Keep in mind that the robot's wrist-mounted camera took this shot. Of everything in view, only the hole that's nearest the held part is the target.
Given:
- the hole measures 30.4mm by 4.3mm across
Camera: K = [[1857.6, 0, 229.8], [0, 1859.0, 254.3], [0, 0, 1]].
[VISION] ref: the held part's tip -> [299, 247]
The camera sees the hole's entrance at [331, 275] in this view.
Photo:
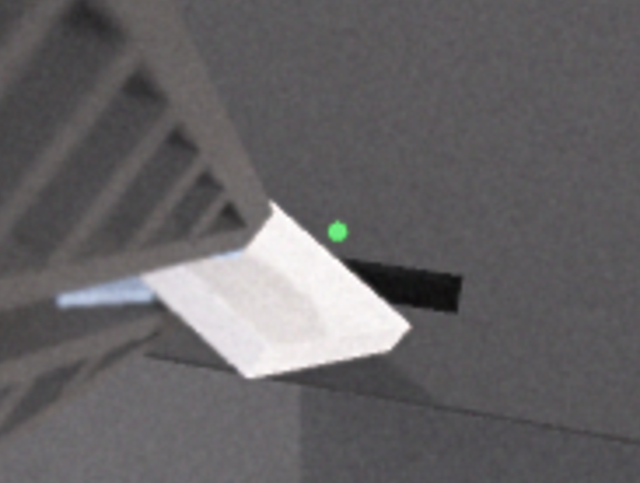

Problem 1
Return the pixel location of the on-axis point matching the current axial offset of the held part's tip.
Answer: [297, 264]

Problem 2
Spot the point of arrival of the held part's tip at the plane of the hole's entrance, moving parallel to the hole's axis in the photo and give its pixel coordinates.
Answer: [332, 258]

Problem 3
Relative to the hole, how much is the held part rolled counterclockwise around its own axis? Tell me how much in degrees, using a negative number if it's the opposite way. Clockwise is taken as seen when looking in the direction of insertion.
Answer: -32

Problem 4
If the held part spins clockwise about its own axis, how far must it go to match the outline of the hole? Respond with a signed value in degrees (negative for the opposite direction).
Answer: -32

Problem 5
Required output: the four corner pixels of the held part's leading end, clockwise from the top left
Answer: [210, 147], [411, 325], [390, 349], [191, 171]

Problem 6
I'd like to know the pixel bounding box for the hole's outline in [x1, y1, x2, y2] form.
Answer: [206, 238, 463, 314]

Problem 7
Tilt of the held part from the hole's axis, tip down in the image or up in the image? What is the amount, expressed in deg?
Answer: Up, 5°

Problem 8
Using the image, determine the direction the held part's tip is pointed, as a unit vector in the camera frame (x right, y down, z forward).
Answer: [0.32, 0.00, 0.95]

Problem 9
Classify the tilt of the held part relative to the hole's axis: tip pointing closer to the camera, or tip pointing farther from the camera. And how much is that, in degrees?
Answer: Farther, 5°

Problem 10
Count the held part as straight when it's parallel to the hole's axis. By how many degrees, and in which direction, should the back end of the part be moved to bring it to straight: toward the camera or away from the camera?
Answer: 5°, away from the camera

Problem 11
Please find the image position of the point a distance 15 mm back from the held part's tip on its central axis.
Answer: [256, 246]

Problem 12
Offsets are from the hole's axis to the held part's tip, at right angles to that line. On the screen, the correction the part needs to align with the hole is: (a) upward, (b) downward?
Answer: (b) downward

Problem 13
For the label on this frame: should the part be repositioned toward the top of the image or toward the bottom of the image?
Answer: Bottom
